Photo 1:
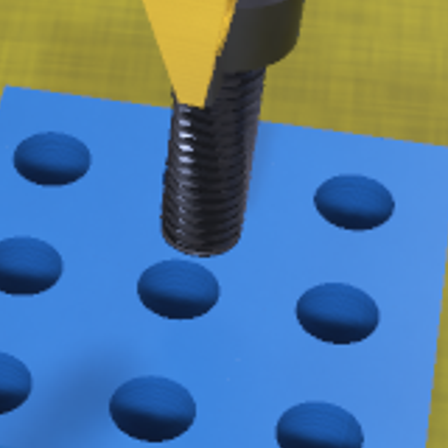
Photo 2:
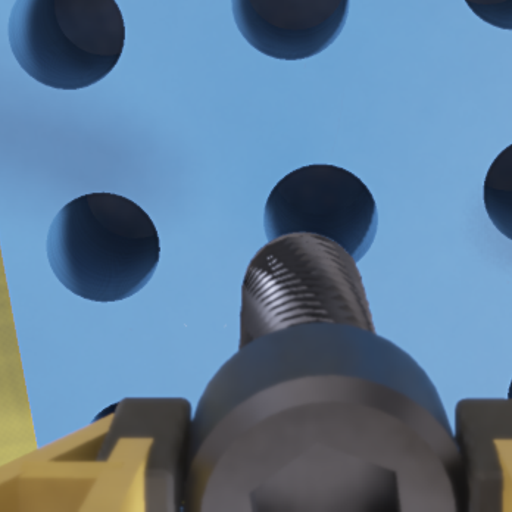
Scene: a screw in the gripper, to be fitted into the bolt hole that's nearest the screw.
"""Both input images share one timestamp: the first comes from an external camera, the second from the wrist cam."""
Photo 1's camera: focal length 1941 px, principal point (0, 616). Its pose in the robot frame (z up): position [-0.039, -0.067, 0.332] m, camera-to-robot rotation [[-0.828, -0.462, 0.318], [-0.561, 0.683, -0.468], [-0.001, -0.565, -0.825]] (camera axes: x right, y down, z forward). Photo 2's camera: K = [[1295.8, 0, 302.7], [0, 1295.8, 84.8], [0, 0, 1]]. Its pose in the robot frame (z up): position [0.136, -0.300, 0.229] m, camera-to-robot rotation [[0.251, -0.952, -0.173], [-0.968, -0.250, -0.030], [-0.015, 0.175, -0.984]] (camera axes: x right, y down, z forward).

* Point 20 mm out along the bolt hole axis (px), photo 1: (186, 215)
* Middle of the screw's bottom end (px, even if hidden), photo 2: (301, 287)
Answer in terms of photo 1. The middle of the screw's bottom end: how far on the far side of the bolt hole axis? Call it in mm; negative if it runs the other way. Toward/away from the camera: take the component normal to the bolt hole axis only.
-3.1
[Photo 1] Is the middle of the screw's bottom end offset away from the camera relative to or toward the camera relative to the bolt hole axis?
Toward
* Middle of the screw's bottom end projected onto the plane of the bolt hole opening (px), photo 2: (303, 243)
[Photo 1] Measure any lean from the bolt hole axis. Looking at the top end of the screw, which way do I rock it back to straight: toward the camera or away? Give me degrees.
Toward the camera, 3°
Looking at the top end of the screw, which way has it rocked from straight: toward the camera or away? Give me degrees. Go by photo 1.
Away from the camera, 3°
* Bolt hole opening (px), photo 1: (178, 289)
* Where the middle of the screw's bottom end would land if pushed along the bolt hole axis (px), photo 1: (192, 302)
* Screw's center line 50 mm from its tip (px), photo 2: (322, 466)
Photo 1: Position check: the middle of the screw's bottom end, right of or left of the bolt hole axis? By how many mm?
Right, 3.0 mm
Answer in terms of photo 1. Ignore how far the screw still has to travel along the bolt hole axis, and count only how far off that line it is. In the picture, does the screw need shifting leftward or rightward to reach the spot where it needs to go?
It needs shifting leftward.
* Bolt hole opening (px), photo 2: (320, 219)
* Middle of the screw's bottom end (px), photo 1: (200, 231)
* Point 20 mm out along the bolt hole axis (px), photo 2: (320, 262)
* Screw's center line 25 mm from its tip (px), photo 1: (214, 125)
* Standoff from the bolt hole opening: 19.3 mm
